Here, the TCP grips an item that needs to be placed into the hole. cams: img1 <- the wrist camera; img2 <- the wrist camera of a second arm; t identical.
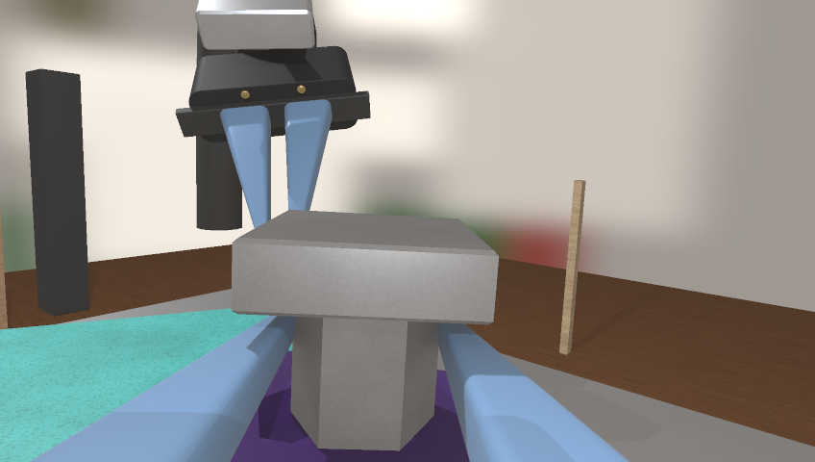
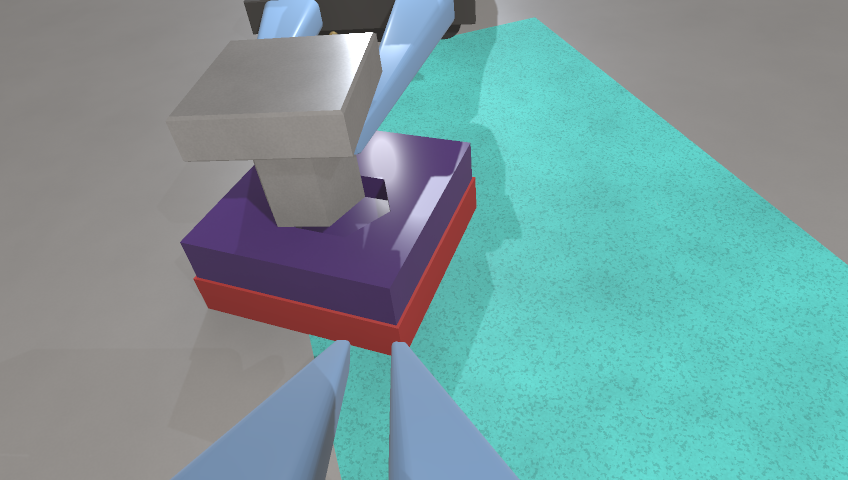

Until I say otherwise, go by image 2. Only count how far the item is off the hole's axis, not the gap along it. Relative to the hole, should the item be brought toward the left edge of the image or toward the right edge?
It should be brought toward the right edge.
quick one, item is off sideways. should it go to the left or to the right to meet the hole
to the right
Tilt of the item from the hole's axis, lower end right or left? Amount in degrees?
1 degree right
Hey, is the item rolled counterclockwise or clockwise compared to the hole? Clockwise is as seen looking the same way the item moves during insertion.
counterclockwise
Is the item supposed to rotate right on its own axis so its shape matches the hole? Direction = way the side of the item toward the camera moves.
no
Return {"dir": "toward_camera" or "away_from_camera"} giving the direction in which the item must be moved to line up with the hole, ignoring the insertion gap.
{"dir": "toward_camera"}
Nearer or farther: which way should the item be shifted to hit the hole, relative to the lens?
Nearer
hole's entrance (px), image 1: x=324, y=409
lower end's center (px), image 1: x=362, y=413
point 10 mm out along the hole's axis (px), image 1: x=324, y=376
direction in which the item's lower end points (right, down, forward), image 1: [-0.06, 0.99, 0.13]
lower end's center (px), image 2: x=315, y=197
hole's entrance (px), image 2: x=341, y=202
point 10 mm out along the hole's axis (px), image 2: x=336, y=181
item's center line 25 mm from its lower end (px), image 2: x=299, y=143
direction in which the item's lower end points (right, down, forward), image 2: [0.11, 0.74, 0.66]
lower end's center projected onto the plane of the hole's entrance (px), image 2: x=315, y=198
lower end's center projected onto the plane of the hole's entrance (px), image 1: x=362, y=414
